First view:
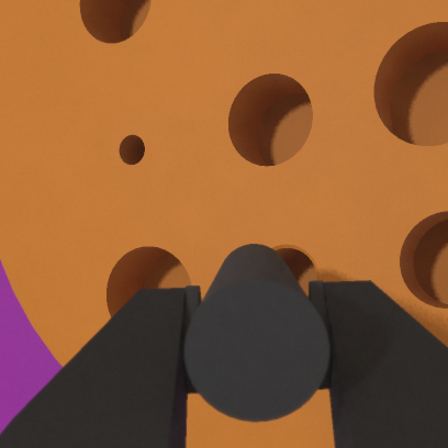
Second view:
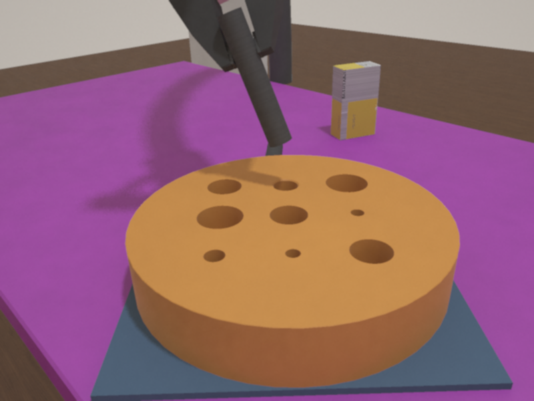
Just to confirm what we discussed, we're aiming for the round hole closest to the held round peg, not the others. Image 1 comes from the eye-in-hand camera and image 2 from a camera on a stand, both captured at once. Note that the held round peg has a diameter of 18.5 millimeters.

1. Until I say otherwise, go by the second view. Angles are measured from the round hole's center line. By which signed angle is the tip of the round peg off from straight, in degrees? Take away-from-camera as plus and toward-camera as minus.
-7°
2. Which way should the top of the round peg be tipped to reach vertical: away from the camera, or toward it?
toward
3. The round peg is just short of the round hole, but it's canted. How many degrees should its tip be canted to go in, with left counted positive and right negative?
+21°
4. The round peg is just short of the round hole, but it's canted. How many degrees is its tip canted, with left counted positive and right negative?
-21°
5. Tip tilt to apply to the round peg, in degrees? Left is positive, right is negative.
+21°
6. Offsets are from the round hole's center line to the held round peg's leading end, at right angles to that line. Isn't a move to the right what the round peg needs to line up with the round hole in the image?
Yes
